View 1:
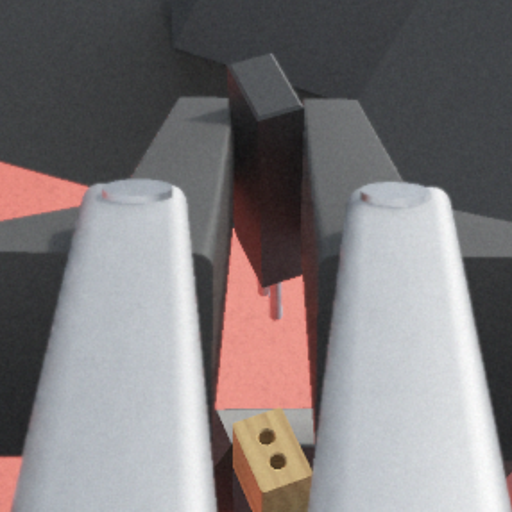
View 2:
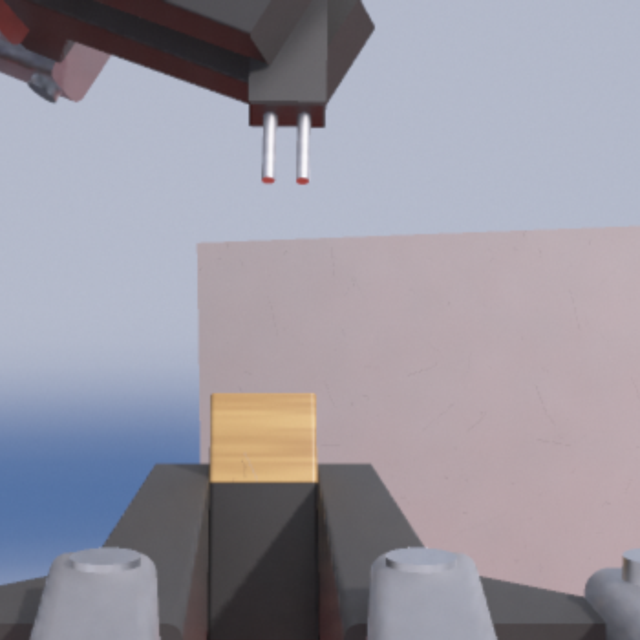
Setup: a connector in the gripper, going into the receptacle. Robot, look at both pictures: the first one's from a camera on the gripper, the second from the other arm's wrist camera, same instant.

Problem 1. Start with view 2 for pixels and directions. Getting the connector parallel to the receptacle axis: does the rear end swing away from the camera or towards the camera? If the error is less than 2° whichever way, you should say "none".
none
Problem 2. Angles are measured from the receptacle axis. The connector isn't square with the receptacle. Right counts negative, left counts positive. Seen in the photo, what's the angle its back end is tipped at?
-2°
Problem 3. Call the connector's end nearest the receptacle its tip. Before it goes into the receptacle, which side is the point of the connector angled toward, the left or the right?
It's angled toward the left.
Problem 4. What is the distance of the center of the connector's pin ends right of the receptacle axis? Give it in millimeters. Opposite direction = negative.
2.3
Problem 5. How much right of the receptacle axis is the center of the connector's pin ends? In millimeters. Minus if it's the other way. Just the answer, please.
2.3
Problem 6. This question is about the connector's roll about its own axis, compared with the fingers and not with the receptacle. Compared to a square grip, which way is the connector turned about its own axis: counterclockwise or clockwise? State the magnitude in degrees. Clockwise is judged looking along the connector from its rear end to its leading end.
22° counterclockwise
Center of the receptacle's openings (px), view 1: (271, 448)
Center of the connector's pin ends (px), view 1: (269, 303)
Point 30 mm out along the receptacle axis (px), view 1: (275, 291)
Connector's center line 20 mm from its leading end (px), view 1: (266, 174)
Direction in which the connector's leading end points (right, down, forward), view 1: [-0.01, 0.73, 0.69]
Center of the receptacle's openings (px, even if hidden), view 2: (263, 407)
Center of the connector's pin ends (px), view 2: (285, 180)
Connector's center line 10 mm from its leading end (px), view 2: (287, 99)
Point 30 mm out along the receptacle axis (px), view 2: (263, 140)
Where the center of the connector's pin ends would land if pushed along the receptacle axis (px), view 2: (286, 405)
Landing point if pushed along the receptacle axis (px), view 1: (267, 432)
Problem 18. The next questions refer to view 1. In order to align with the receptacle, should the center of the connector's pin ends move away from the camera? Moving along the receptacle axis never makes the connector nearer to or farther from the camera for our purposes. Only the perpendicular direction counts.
No
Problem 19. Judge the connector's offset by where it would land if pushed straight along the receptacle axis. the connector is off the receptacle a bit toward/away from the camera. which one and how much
away, 2.2 mm
